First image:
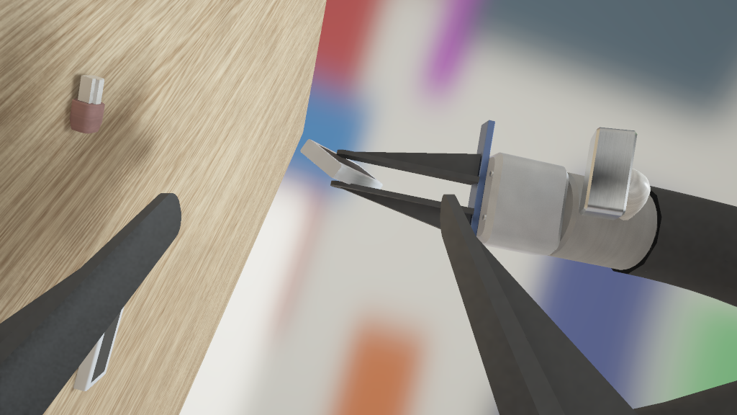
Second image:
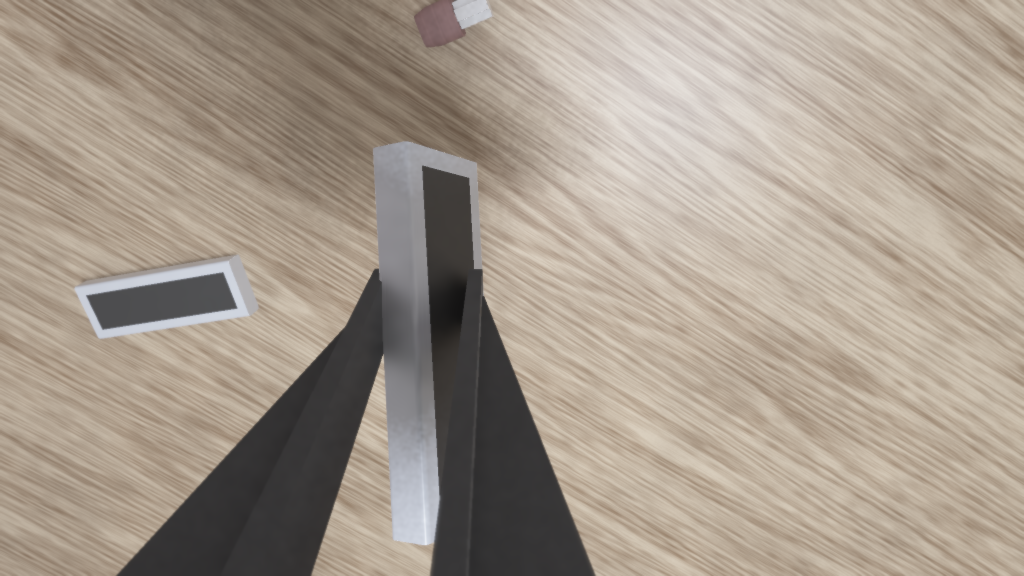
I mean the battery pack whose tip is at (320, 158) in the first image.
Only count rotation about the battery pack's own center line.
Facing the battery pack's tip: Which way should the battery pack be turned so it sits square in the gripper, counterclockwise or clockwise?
Counterclockwise
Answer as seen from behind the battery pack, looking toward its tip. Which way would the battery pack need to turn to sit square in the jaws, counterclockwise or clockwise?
Clockwise
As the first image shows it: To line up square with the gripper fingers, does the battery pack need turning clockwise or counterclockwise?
Counterclockwise
